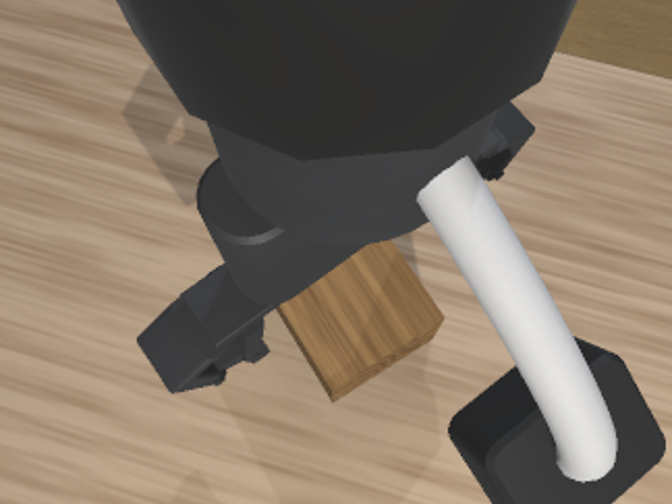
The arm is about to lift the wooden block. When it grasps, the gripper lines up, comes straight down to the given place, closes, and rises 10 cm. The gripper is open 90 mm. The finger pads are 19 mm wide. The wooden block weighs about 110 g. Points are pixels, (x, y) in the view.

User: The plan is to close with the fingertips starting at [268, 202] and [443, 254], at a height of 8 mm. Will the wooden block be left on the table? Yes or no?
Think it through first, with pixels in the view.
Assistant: Way in: clear.
The fingers overlap it by 39 mm from their tips.
They meet a corner or a slope.
That's too steep for friction to hold.
Answer: Yes
